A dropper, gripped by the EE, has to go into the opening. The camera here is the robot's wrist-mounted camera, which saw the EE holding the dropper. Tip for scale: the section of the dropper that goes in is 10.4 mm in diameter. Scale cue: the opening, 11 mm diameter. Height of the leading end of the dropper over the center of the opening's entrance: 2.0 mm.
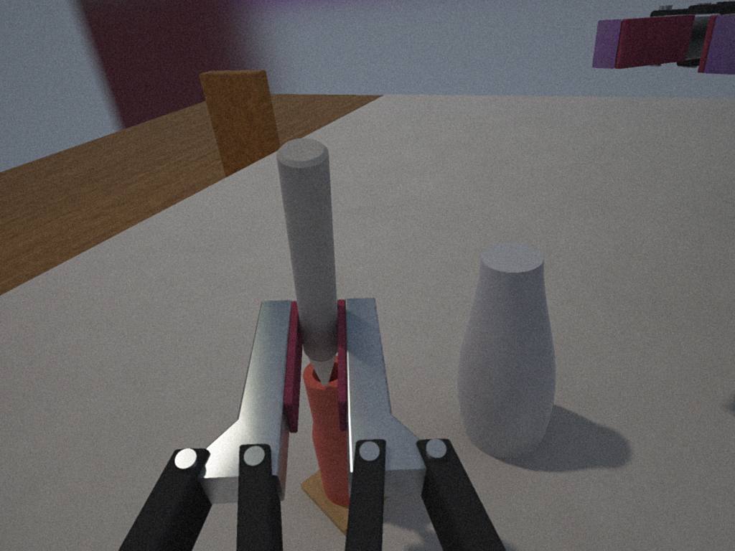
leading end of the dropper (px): (325, 383)
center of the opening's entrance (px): (327, 371)
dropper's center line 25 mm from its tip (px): (320, 338)
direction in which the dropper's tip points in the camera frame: [-0.01, 0.71, 0.71]
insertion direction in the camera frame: [0.10, 0.85, 0.52]
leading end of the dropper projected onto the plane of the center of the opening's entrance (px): (325, 387)
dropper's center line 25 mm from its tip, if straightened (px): (313, 325)
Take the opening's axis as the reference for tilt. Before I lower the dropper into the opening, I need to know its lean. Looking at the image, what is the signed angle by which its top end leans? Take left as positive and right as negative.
-3°
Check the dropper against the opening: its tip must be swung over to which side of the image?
Right
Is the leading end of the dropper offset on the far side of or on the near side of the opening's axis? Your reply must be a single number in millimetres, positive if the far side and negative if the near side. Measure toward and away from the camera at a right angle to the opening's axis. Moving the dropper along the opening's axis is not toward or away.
-7.8
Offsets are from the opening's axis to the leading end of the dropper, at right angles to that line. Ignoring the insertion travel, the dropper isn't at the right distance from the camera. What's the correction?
Move it farther from the camera.
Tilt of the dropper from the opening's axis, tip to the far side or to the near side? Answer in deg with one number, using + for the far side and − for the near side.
15
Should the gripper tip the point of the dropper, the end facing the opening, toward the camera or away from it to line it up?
Toward the camera
